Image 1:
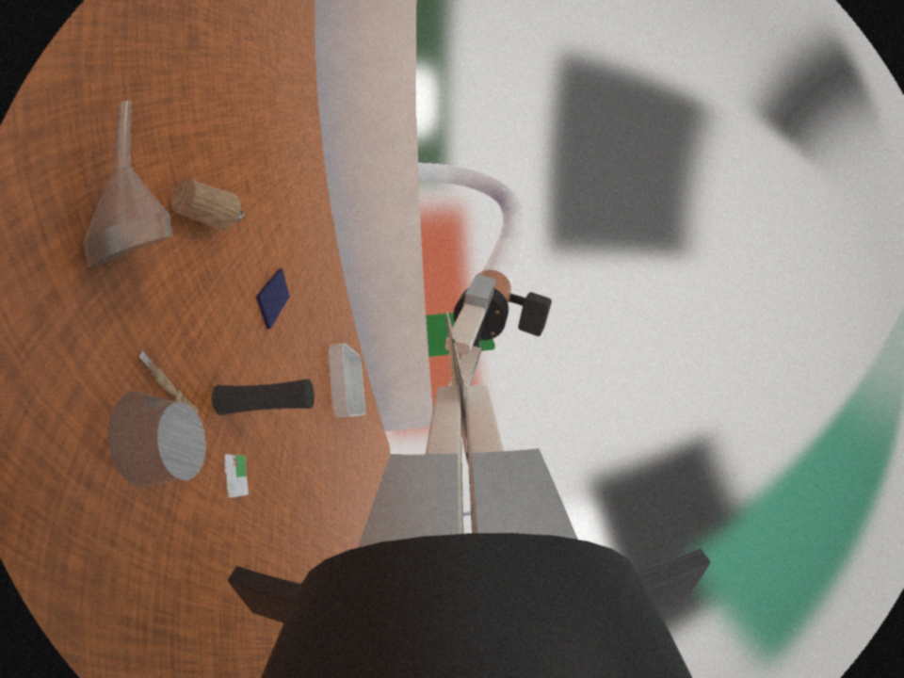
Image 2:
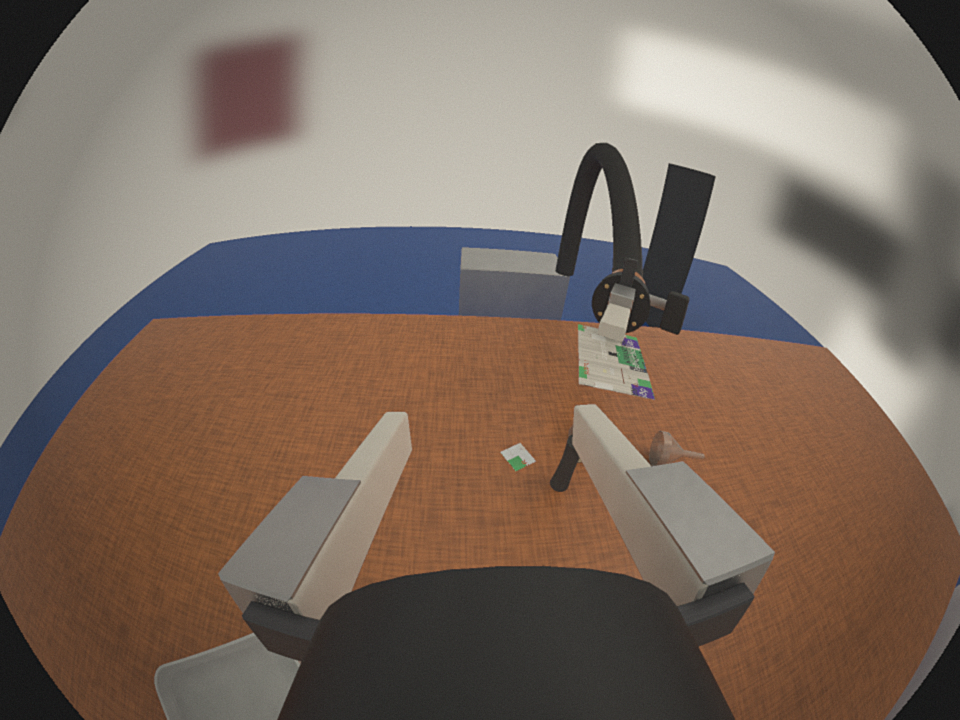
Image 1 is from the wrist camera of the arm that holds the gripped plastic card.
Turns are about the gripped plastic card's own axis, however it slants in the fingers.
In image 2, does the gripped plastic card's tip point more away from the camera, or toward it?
toward
